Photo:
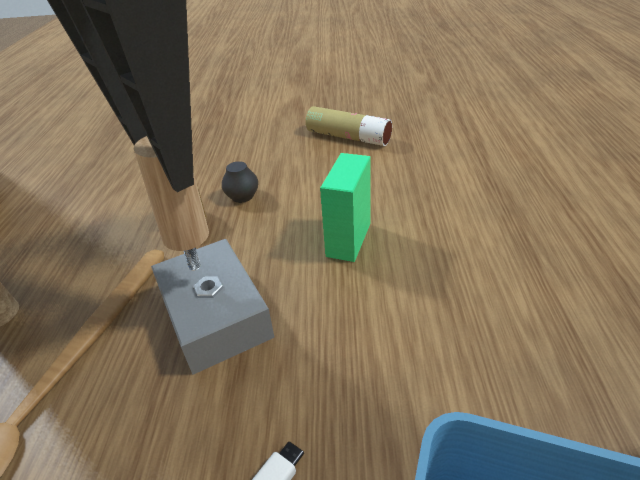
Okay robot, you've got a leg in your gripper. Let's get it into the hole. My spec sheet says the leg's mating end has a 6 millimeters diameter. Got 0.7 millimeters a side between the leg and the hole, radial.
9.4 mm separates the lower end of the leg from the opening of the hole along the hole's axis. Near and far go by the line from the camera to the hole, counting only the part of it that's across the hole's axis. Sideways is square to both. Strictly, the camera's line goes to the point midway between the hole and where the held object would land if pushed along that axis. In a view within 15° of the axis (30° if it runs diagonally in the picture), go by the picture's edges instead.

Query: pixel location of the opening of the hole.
(207, 285)

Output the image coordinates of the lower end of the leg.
(194, 266)

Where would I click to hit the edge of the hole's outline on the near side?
(209, 290)

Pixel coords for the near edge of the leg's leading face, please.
(195, 270)

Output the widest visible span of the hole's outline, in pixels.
15

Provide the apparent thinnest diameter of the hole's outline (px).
10

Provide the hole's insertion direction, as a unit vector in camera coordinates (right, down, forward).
[0.07, 0.76, 0.64]

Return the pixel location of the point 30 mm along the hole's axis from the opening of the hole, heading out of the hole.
(192, 238)

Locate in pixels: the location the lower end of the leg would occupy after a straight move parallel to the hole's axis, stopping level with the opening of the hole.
(199, 280)

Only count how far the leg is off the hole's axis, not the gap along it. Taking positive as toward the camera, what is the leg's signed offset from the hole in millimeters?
-5.4 mm

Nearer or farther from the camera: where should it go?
nearer

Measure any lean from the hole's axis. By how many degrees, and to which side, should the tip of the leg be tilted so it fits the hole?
2° to the right

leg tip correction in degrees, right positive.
2

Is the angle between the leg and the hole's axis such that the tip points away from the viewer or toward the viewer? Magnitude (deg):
2° away

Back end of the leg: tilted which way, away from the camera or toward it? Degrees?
Toward the camera, 2°

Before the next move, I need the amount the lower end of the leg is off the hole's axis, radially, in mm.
6.2
